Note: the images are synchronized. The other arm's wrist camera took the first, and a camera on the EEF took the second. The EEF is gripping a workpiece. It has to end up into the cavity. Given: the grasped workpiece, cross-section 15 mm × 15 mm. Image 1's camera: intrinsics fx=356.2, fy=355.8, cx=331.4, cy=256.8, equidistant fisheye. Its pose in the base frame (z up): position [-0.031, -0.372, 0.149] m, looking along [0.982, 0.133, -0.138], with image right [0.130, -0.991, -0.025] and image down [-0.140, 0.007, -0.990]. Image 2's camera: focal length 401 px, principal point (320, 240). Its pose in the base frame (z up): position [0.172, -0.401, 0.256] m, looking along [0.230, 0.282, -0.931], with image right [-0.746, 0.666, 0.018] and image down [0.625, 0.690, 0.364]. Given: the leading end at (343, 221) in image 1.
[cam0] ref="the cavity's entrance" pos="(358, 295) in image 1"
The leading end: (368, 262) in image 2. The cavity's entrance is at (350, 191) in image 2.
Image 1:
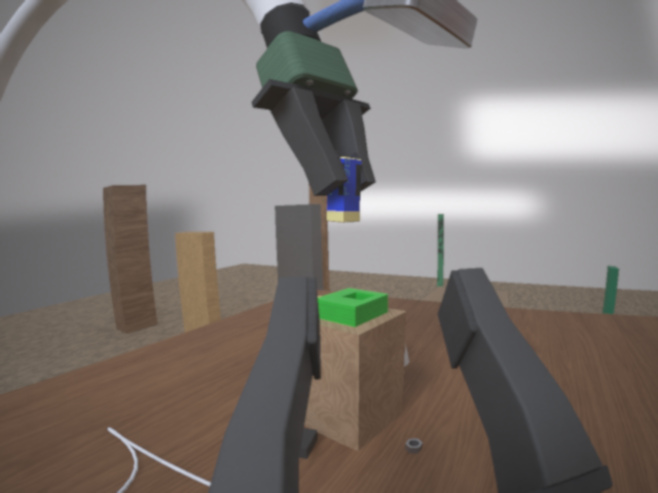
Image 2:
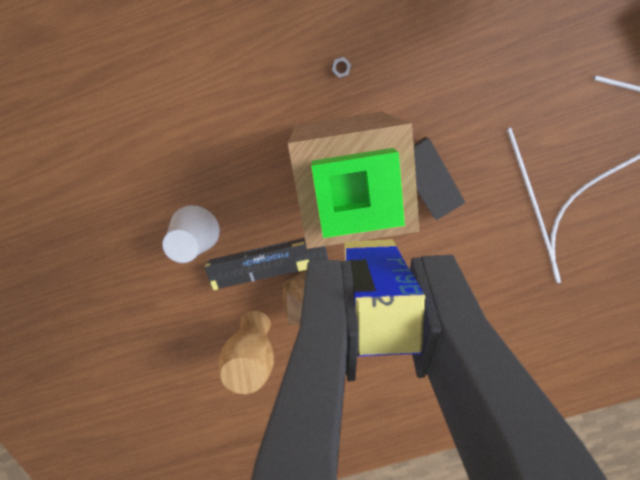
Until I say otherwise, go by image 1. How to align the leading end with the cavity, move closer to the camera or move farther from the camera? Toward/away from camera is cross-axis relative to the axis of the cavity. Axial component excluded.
closer
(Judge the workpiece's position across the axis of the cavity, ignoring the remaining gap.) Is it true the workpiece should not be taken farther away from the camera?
Yes
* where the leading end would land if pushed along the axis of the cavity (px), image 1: (344, 293)
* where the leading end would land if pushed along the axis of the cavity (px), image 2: (354, 216)
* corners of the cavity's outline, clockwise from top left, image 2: (328, 176), (367, 170), (371, 206), (334, 212)
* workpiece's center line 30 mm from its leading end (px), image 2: (383, 306)
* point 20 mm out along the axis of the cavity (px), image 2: (355, 205)
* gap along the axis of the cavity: 47.0 mm
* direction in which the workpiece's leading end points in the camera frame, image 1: [-0.02, 0.99, 0.17]
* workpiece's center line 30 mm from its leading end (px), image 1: (344, 174)
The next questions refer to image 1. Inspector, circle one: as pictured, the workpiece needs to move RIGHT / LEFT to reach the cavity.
Right
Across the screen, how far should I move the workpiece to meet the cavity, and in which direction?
8.9 mm to the right
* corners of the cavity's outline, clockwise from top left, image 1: (341, 296), (356, 291), (376, 294), (361, 300)
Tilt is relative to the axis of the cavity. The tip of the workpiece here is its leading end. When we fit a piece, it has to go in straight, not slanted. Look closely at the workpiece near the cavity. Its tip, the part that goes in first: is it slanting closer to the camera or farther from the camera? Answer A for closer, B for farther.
B
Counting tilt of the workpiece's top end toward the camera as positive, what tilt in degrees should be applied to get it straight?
-2°
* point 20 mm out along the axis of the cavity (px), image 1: (358, 264)
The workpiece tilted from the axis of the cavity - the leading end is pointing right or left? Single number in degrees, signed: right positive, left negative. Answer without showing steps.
-2
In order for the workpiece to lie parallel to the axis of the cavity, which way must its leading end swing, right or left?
right
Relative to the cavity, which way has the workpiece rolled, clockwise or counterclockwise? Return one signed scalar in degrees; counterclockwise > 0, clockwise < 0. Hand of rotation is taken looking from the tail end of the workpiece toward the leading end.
-6
